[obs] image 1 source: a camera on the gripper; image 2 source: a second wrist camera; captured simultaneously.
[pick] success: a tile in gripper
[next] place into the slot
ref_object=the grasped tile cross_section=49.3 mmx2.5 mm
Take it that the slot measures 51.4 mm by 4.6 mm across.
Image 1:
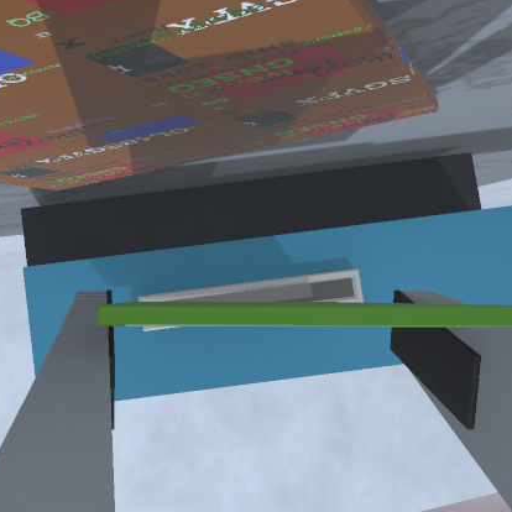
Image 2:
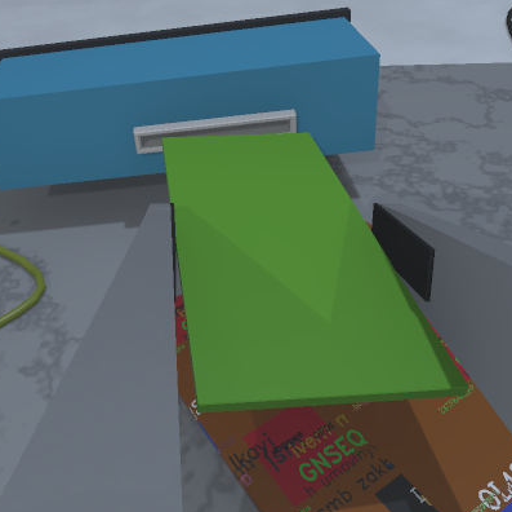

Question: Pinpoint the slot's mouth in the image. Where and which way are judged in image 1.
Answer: (251, 299)
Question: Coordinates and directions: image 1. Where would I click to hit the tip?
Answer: (229, 307)
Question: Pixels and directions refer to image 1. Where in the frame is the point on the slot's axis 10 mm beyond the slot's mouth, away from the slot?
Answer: (259, 299)
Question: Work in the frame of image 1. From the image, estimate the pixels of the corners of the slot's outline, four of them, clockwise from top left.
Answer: (147, 303), (352, 277), (355, 296), (150, 322)
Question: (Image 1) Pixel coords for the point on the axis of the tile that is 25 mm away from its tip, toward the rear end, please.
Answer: (240, 308)
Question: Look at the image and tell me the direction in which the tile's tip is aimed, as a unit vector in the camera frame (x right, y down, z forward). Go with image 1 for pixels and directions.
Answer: [0.07, 0.12, 0.99]
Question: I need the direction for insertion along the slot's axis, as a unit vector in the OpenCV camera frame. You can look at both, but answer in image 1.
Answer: [0.00, 0.12, 0.99]
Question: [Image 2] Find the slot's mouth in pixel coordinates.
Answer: (215, 135)
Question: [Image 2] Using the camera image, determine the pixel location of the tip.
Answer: (235, 138)
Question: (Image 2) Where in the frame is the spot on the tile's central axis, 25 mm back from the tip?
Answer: (251, 178)
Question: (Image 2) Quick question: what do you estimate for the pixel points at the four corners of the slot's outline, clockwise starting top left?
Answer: (140, 137), (290, 120), (290, 132), (142, 149)
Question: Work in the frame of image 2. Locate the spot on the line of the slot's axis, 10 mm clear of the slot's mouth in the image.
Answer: (217, 149)
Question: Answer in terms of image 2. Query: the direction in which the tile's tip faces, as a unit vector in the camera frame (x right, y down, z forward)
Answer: [-0.07, -0.48, 0.87]
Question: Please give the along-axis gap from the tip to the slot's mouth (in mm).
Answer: 5.3
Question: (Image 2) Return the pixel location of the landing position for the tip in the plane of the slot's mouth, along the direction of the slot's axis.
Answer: (234, 130)
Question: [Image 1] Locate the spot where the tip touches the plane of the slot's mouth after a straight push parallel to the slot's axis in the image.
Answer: (226, 306)
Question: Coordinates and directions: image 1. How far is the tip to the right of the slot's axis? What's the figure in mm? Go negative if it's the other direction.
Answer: -6.4
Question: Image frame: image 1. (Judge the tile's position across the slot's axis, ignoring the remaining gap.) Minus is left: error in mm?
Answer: -6.4 mm
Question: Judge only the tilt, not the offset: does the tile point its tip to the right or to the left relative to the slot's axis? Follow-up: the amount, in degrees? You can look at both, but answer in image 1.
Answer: 4 degrees right
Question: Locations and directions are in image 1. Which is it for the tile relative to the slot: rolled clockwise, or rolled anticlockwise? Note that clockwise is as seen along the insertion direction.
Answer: Clockwise
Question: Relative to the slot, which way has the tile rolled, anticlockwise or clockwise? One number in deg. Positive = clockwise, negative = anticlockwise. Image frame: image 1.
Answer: 7
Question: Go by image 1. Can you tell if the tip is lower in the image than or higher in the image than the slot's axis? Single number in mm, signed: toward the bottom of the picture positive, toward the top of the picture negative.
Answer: 1.8
